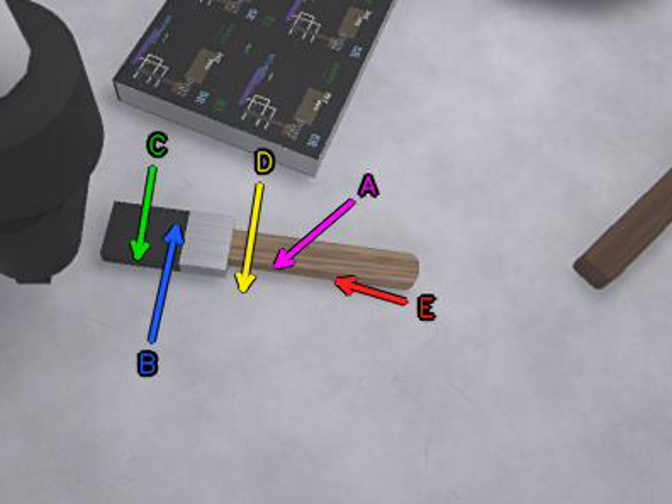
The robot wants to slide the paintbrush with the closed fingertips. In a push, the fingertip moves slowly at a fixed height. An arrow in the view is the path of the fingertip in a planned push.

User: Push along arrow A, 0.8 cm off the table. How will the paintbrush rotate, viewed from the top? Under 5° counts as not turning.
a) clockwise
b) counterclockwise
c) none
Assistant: a
